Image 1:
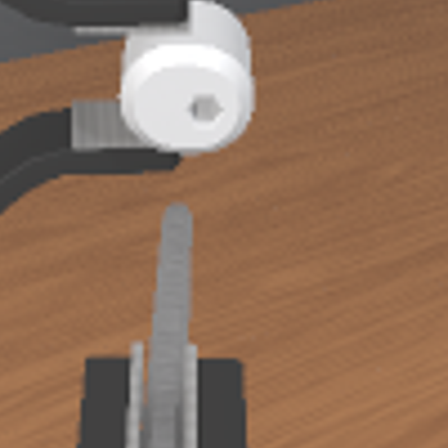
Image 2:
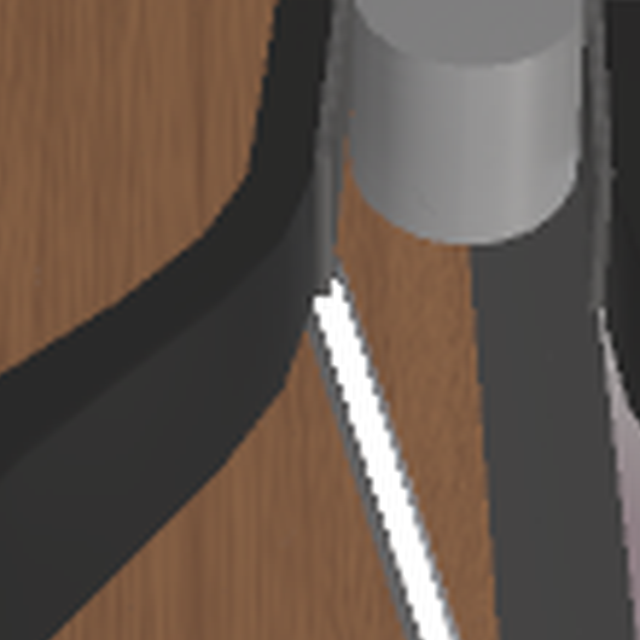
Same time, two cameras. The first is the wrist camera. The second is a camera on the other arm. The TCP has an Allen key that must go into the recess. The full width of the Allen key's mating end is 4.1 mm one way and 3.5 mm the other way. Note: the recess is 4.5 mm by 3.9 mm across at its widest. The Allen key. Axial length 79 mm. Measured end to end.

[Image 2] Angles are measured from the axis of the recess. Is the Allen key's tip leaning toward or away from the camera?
It's leaning away from the camera.
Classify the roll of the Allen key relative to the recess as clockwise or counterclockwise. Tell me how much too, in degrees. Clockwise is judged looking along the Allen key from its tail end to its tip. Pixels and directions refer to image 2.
Can't tell exactly from this view: probably between 5 degrees clockwise and 30 degrees counterclockwise. A closer look or another angle would help.
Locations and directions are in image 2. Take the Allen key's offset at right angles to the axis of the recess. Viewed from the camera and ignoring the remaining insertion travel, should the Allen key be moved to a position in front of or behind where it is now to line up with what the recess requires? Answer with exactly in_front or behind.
behind
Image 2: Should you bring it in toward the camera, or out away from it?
Out away from it
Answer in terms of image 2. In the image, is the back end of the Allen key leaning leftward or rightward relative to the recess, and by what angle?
Rightward, 16°
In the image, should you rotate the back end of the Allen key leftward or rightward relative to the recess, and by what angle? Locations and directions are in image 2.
Leftward, 16°
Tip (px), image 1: [177, 215]
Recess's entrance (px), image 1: [204, 112]
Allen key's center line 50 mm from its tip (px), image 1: [167, 373]
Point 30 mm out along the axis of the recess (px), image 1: [206, 242]
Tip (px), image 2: [315, 269]
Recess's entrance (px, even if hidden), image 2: [455, 138]
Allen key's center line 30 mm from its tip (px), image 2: [416, 587]
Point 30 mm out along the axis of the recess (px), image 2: [444, 458]
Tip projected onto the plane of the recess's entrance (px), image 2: [317, 166]
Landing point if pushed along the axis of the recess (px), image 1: [178, 177]
